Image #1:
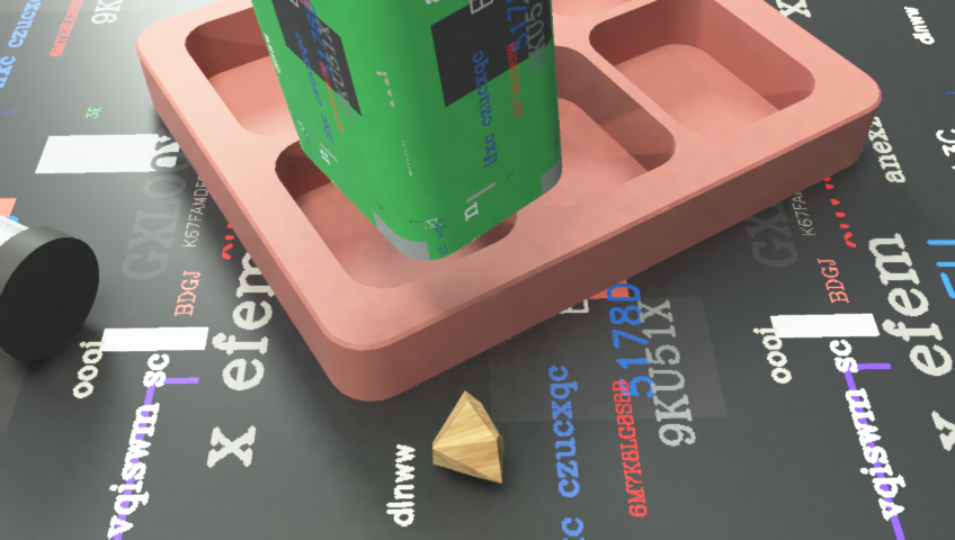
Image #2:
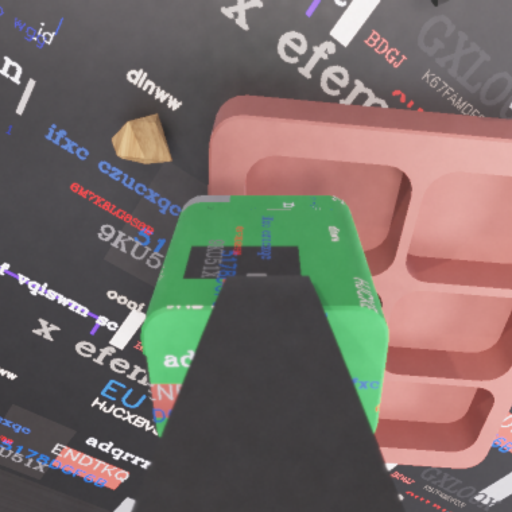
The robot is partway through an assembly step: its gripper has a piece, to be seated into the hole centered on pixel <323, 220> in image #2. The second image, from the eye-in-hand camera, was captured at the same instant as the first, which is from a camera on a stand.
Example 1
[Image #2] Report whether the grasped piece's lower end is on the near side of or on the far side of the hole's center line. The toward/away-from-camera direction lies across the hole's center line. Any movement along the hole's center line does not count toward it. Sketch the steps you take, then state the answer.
Image #2: leading end at (265, 255), hole at (323, 220)
Image #1: leading end at (428, 155), hole at (393, 188)
Let g be the gap along the axis, d the offset away from image #2's camera, and s the offset to the right in image #2
s ≈ -18.7 mm
In image #2 it looks 8.1 mm out along the axis: 0.49 g + 0.87 d + 0.08 s = 8.1
In image #1 it looks 6.2 mm out along the axis: 0.72 g + 0.38 d + 0.58 s = 6.2
Solving: g = 25.4 mm, d = -3.3 mm
Final answer: near side
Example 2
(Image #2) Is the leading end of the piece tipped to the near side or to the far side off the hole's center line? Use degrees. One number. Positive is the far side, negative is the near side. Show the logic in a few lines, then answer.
Leading end at (265, 255)
10 mm back along its center line: (265, 270)
If it were straight, that would be at (265, 273)
The difference has a component of 3.4 px to the near side
At about 2.9 px/mm, that's 3.4 / 2.9 = 1.2 mm
Its tail end leans asin(1.2 / 10) = 7° that way, so its leading end points to the far side
Final answer: 7
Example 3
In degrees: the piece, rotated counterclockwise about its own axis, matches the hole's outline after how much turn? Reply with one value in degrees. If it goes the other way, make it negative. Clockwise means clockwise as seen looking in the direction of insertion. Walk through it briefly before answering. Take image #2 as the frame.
Across its leading end, its midline runs from (185, 255) to (345, 255)
Matched to the hole, that would run from (185, 249) to (345, 261)
So it's rolled about 5° counterclockwise
Final answer: -5
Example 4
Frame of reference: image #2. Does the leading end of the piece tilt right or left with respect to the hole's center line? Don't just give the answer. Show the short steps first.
Leading end at (265, 255)
10 mm back along its center line: (265, 270)
If it were straight, that would be at (265, 273)
The difference has a component of 1.0 px right
At about 3.45 px/mm, that's 1.0 / 3.45 = 0.3 mm
Its tail end leans asin(0.3 / 10) = 2° that way, so its leading end points left
Final answer: left
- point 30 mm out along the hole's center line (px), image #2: (328, 270)
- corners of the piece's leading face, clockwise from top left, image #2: (181, 196), (350, 196), (341, 307), (190, 307)
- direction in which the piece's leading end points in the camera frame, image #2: [0.00, -0.54, 0.84]
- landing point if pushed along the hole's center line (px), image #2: (267, 214)
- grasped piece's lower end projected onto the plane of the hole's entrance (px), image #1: (432, 239)
